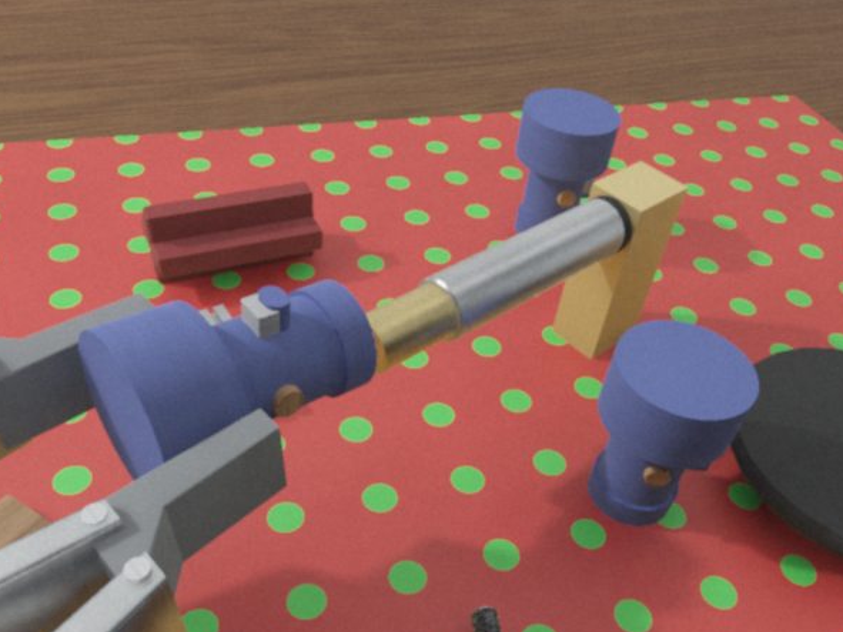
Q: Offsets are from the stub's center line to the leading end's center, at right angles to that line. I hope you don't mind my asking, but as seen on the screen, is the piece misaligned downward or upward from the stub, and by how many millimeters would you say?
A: Upward, 5.9 mm

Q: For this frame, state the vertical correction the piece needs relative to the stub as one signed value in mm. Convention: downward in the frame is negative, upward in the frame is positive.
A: -5.9 mm

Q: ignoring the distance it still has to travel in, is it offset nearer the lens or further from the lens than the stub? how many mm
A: nearer the lens, 11.7 mm

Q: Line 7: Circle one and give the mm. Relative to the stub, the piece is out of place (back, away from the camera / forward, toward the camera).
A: Forward, toward the camera, 11.7 mm

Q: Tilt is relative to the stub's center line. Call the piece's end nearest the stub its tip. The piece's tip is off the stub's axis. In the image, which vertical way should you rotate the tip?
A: Up

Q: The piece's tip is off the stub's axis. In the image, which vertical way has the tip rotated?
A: Down

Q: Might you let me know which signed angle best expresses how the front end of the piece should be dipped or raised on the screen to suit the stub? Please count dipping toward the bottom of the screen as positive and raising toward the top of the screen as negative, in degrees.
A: -4°
